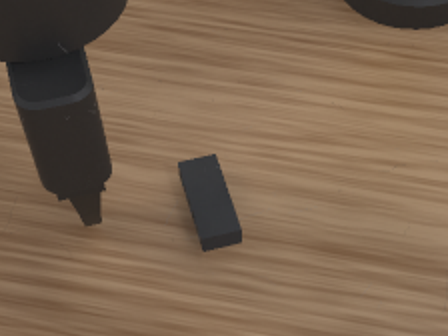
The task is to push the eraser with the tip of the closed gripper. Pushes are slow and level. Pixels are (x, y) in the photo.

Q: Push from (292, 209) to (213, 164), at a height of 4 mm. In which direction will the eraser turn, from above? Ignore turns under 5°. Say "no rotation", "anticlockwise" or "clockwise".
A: anticlockwise
